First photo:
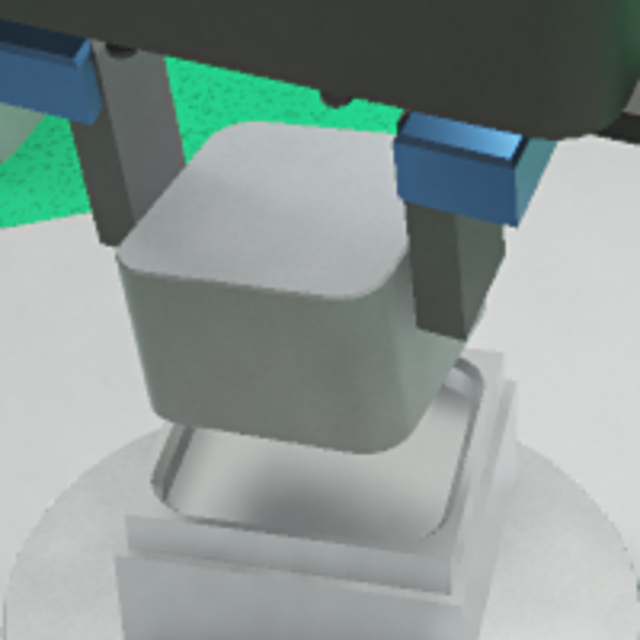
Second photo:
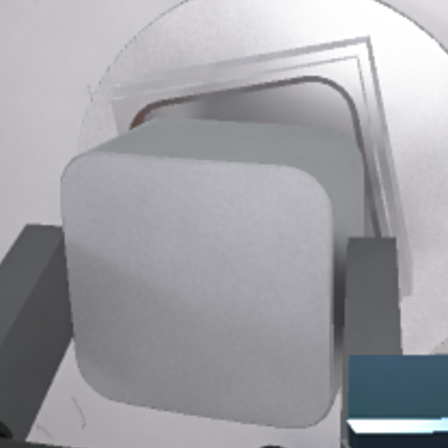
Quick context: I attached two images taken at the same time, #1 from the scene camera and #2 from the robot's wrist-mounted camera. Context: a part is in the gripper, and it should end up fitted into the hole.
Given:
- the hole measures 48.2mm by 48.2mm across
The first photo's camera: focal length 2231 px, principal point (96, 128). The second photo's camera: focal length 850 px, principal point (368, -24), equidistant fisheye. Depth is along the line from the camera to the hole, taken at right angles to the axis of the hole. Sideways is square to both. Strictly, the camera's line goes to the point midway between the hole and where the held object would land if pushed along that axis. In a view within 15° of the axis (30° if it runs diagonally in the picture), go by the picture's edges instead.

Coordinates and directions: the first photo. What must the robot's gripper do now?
Swing the part's tail end 6° to the right, pivoting on its leading end. Turn it 11° anticlockwise, as seen from its tail end. Move the part 2 mm further from the camera. Then push it straight in.
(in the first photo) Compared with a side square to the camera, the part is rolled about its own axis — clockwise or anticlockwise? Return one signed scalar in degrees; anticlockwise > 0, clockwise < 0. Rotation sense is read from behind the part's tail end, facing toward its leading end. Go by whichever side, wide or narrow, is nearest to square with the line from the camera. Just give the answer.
-30
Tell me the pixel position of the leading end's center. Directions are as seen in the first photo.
(319, 354)
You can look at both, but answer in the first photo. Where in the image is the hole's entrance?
(320, 430)
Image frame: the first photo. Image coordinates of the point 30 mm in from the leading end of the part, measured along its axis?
(291, 205)
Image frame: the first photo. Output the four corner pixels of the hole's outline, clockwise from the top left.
(221, 331), (482, 361), (434, 542), (148, 503)
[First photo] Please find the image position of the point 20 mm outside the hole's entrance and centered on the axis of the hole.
(315, 337)
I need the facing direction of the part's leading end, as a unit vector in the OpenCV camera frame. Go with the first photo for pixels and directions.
[0.20, 0.85, 0.48]
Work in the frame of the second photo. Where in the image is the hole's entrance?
(254, 204)
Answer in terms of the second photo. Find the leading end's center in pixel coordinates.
(245, 237)
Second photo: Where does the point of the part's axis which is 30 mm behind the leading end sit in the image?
(192, 296)
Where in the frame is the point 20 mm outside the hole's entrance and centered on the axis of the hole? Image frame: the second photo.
(236, 232)
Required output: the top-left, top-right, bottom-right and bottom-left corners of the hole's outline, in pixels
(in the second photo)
(127, 112), (343, 76), (384, 290), (175, 317)
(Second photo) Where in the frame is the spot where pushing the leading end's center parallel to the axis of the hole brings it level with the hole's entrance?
(261, 211)
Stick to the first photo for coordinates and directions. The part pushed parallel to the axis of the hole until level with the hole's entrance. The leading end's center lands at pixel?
(323, 437)
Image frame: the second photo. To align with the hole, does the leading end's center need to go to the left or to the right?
Left
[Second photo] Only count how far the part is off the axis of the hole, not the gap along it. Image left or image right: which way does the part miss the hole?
Image right
